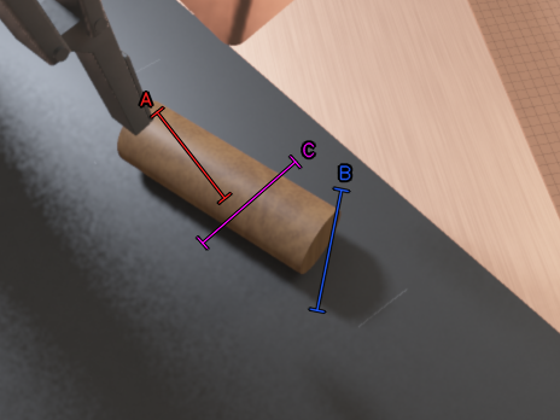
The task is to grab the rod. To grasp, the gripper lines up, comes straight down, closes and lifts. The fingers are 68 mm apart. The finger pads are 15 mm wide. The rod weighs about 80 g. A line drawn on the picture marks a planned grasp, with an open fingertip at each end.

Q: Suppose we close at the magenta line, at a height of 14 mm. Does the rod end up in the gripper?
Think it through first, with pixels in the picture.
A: Open fingertips: (202, 242) and (295, 161)
Way in: clear.
The fingers overlap it by 24 mm from their tips.
Width at the pads: 40 mm
Once gripped, the pads press on it about 10° from head-on.
Weight: about 80 g
Center of mass: (227, 184), 14 mm horizontally from the middle of where it's gripped
The pads can hold that.
Answer: Yes
